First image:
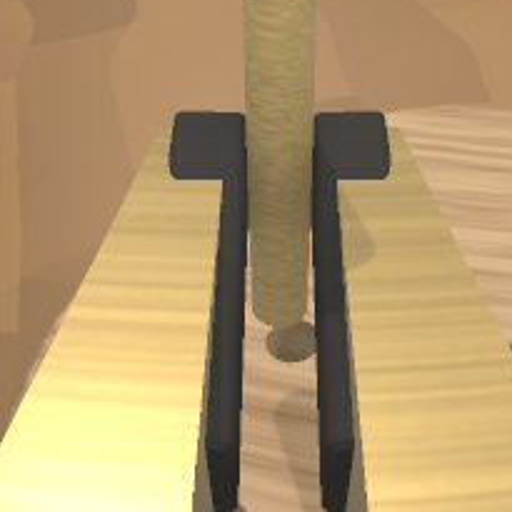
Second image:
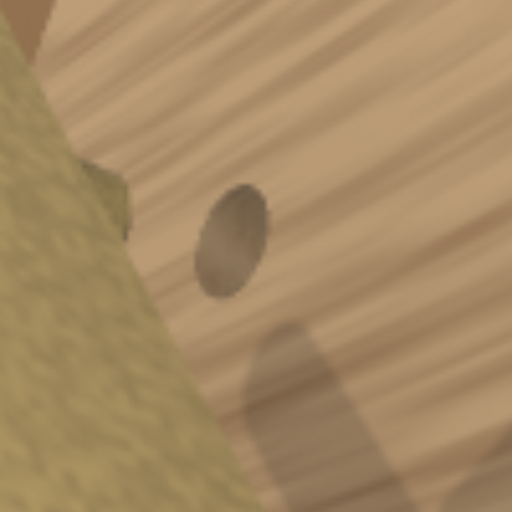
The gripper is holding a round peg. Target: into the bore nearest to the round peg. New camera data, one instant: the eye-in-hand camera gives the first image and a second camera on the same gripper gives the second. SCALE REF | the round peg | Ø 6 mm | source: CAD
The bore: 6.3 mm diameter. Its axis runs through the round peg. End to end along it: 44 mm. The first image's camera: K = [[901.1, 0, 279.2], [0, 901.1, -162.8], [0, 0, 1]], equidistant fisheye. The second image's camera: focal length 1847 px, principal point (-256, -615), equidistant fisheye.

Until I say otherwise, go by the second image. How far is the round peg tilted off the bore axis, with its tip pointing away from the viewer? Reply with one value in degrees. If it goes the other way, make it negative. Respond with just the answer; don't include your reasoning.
5
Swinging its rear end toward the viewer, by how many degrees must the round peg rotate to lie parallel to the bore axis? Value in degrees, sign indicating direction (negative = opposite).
-5
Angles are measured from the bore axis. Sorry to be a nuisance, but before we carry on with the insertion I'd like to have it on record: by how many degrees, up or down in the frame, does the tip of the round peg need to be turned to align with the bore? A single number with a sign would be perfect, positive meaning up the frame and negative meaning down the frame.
+5°
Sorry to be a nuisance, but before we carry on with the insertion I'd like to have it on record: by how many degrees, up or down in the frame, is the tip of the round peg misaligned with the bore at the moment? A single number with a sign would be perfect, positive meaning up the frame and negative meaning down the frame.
-5°
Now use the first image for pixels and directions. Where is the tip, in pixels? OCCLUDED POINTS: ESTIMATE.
(279, 309)
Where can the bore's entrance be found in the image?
(293, 340)
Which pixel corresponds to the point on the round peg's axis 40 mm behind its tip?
(279, 10)
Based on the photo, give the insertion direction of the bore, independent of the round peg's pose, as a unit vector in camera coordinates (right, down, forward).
[0.13, 0.91, 0.39]
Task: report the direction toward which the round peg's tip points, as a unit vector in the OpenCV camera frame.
[0.00, 0.92, 0.40]
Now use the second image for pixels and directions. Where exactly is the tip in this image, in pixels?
(101, 231)
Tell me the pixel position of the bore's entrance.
(231, 241)
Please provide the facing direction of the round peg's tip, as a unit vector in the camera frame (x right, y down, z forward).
[0.83, 0.51, 0.22]
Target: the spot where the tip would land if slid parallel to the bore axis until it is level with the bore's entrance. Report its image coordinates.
(230, 265)
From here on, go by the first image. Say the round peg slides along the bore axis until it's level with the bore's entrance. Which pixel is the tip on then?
(288, 349)
